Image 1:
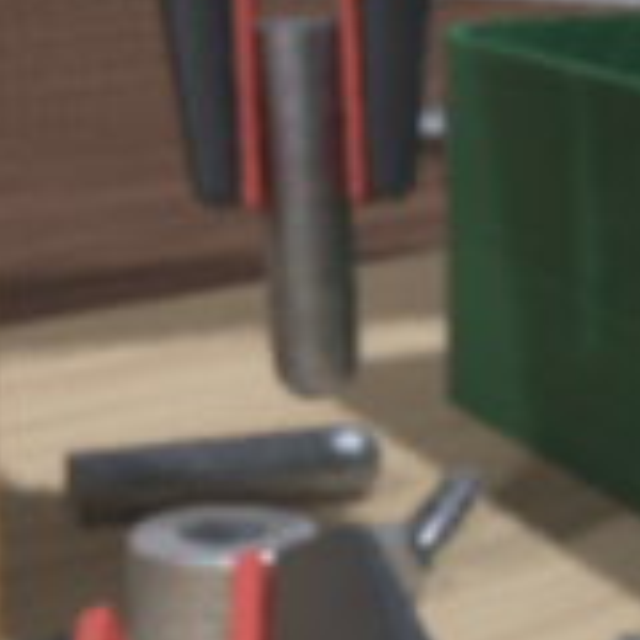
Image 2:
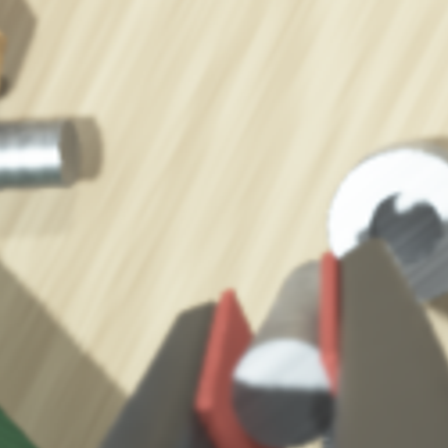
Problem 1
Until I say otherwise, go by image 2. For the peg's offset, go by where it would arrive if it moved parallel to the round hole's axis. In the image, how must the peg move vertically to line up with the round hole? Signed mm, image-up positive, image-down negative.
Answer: +5.2 mm

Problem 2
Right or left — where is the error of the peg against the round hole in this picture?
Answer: Left

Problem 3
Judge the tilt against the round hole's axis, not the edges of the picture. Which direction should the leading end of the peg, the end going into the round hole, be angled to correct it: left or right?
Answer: right
